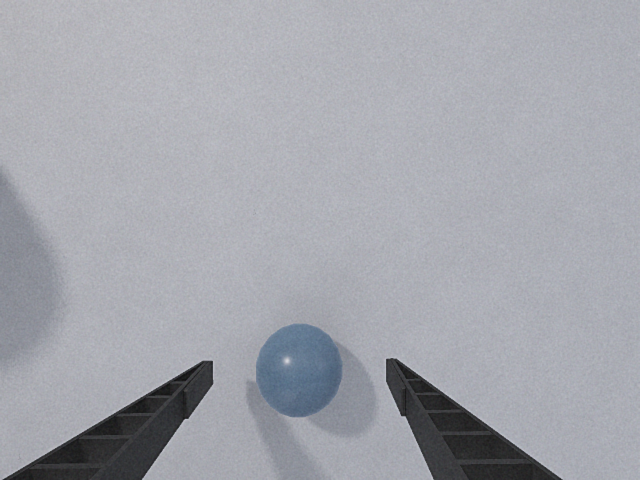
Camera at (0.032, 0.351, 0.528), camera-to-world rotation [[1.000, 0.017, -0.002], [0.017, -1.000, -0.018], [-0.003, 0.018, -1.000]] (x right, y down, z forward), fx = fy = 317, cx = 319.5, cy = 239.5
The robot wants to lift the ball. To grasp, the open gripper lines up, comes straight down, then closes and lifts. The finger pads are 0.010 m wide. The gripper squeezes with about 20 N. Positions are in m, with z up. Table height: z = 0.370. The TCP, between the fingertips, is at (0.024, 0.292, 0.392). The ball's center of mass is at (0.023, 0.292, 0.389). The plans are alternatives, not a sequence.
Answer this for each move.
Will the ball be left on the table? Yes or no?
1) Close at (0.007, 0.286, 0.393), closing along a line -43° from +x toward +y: Yes
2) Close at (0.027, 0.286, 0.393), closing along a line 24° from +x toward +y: No
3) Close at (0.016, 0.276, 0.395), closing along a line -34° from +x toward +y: Yes
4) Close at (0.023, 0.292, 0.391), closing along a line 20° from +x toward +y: No
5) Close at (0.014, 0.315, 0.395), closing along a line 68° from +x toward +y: Yes
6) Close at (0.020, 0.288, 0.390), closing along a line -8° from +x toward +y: No
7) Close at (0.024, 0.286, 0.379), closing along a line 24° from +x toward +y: No
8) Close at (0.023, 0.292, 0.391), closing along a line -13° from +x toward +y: No
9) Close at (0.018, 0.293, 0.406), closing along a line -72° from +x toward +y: Yes
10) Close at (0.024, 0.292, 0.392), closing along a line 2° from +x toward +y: No
